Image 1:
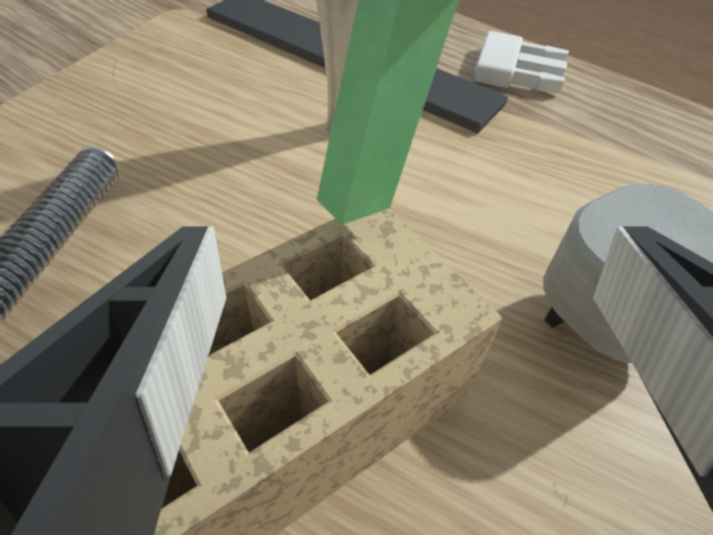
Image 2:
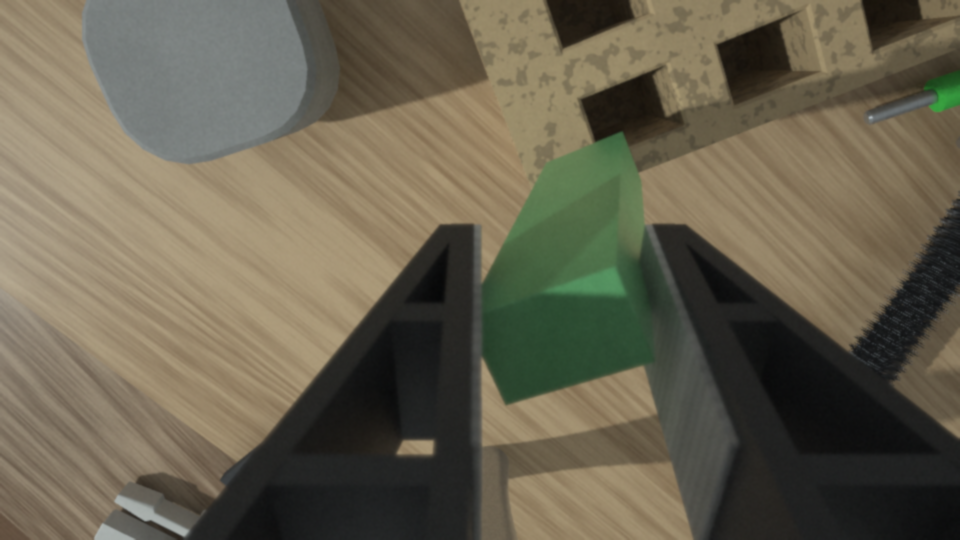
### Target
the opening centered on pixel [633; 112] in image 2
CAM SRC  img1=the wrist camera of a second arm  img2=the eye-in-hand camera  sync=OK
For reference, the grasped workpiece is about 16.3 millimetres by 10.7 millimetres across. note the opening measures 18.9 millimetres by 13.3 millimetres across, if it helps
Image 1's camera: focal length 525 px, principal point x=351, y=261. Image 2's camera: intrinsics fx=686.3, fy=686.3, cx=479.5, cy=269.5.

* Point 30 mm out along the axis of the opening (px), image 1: x=327, y=174
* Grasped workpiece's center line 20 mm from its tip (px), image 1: x=371, y=136
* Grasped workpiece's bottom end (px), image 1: x=353, y=204
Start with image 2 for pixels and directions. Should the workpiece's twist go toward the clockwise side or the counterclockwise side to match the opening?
clockwise
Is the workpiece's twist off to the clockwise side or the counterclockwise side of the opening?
counterclockwise
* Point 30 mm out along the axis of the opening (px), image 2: x=671, y=123
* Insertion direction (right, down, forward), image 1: [-0.04, 0.64, 0.77]
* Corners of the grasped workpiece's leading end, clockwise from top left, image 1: x=316, y=200, x=364, y=185, x=390, y=208, x=341, y=225
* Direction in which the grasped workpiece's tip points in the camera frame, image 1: [-0.21, 0.71, 0.67]
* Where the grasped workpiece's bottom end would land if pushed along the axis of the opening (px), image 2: x=586, y=165
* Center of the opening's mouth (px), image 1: x=327, y=264
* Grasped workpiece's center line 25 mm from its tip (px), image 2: x=586, y=203
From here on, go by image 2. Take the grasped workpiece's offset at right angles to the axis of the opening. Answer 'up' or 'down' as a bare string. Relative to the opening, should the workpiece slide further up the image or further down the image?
up
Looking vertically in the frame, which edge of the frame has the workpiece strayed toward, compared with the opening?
The bottom edge
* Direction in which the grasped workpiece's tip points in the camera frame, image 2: [0.20, -0.35, 0.92]
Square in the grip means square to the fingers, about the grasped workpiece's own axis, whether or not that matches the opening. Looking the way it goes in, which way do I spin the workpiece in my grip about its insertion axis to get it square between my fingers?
Clockwise
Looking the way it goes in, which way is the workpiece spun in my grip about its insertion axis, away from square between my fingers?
Counterclockwise
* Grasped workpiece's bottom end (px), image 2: x=593, y=171
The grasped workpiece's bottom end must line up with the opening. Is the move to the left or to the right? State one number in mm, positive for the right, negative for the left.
9.3
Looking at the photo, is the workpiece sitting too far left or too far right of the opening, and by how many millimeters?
Too far left, 9.3 mm
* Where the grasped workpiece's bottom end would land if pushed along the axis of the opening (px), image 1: x=352, y=227
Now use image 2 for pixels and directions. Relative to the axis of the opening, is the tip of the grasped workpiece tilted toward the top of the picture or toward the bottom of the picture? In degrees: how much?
4° up
